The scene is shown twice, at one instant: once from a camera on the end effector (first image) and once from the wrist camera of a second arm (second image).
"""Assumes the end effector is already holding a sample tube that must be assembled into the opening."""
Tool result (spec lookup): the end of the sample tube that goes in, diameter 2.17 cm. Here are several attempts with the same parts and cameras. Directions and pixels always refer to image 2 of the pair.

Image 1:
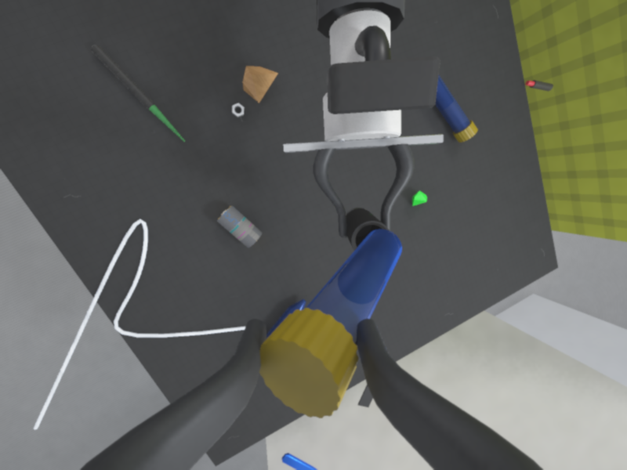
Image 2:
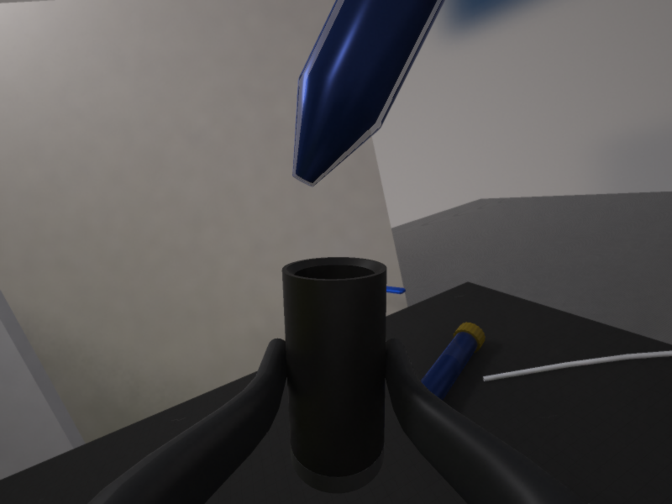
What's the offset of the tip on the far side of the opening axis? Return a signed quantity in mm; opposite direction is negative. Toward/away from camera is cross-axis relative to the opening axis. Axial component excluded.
-9.5
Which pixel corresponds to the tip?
[302, 181]
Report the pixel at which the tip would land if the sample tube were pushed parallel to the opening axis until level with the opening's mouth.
[305, 275]
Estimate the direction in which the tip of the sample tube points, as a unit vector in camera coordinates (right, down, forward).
[-0.45, 0.89, 0.07]

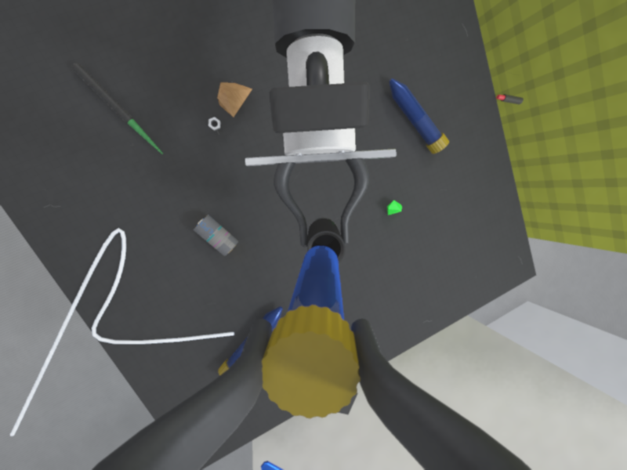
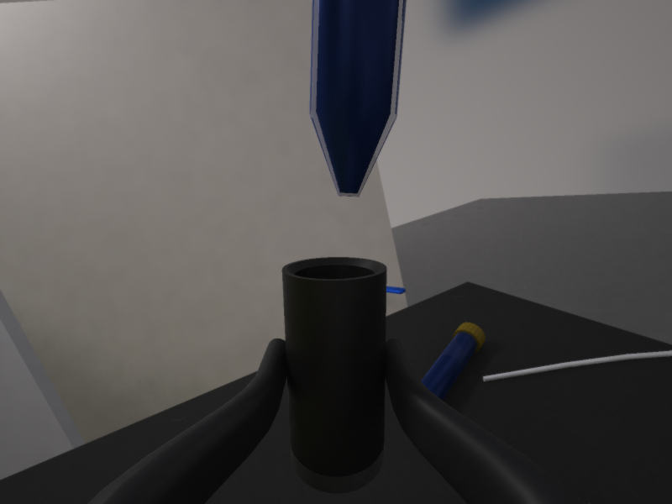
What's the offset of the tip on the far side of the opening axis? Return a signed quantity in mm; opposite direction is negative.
-3.1
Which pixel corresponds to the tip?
[348, 196]
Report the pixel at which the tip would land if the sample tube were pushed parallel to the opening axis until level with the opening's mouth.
[349, 269]
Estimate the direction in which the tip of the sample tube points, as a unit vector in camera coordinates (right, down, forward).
[-0.05, 0.98, 0.20]

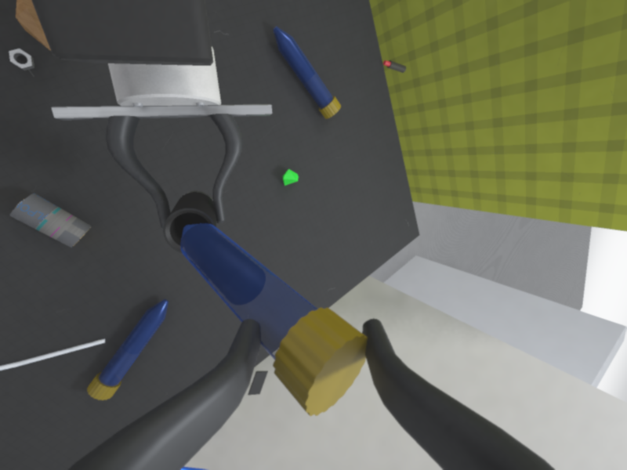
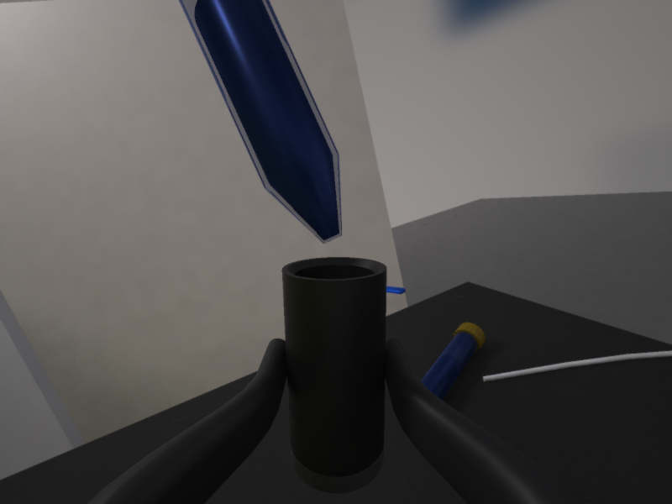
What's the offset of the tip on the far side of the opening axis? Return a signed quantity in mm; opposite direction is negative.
-4.3
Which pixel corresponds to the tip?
[332, 239]
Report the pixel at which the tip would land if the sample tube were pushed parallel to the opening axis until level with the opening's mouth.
[333, 270]
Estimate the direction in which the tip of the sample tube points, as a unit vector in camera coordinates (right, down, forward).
[0.41, 0.91, 0.00]

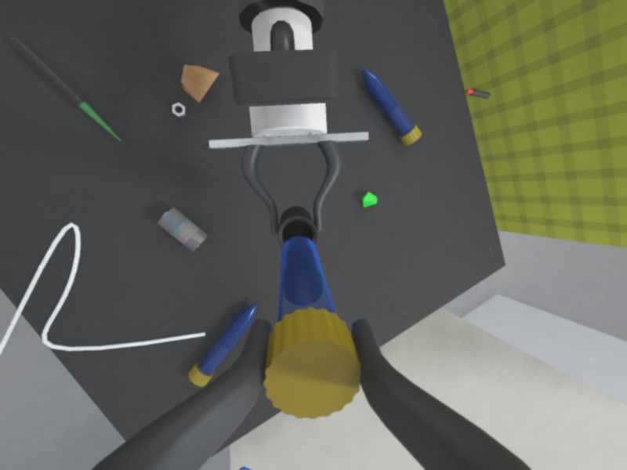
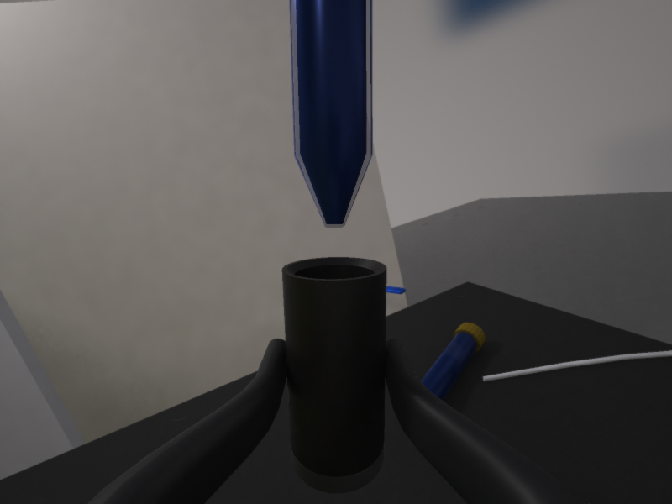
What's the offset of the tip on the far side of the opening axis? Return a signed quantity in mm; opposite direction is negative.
2.0
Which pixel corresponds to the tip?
[334, 226]
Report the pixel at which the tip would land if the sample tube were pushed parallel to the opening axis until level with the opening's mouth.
[335, 265]
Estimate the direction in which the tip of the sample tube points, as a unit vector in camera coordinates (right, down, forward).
[0.02, 0.99, 0.11]

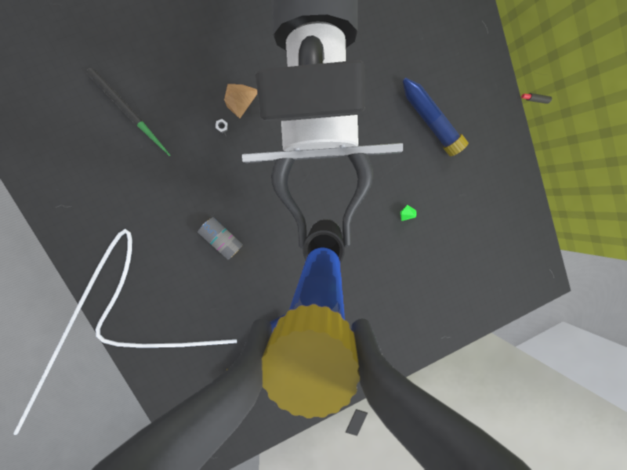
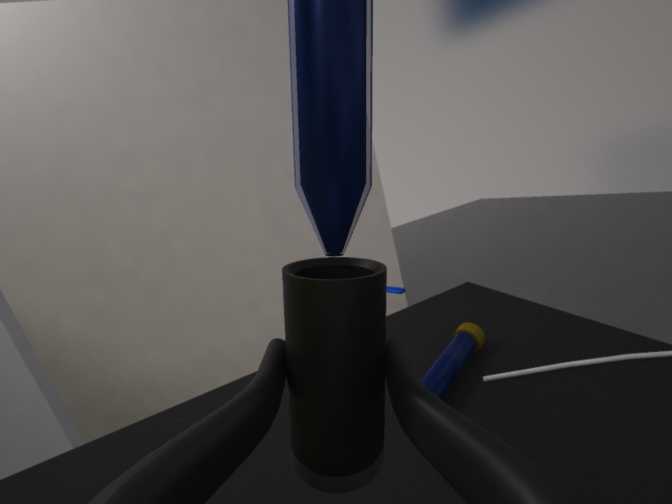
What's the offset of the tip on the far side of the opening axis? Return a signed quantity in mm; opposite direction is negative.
3.1
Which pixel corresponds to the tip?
[334, 254]
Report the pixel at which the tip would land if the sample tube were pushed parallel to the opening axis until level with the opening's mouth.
[334, 264]
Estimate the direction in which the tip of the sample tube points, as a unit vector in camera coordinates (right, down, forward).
[0.02, 0.99, 0.17]

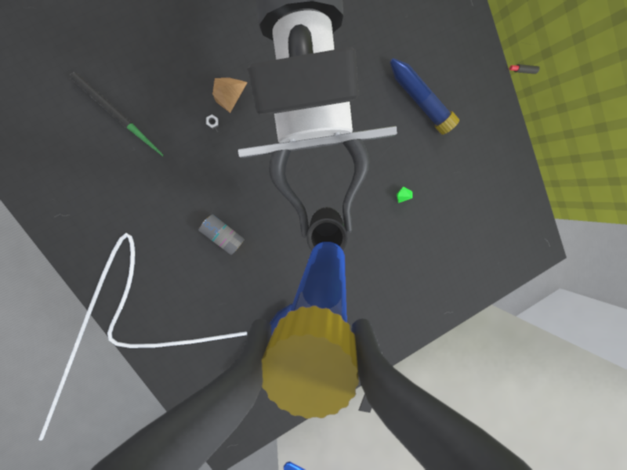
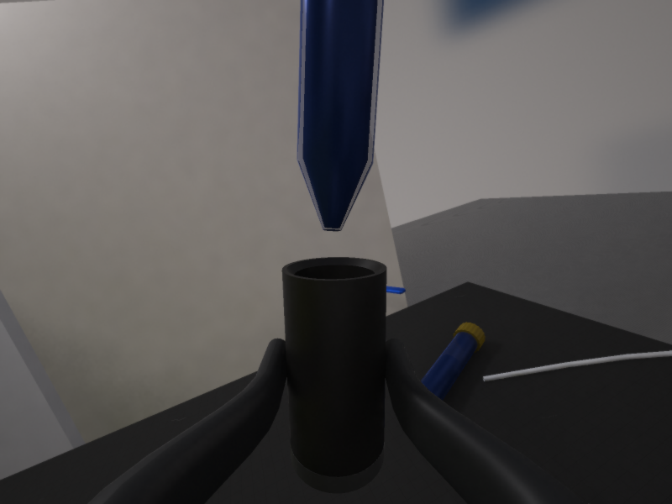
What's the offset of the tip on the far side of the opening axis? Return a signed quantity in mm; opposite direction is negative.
5.3
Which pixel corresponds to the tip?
[332, 230]
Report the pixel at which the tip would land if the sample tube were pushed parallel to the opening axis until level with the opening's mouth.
[332, 262]
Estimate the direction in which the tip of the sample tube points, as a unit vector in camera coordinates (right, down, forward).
[-0.05, 0.98, 0.17]
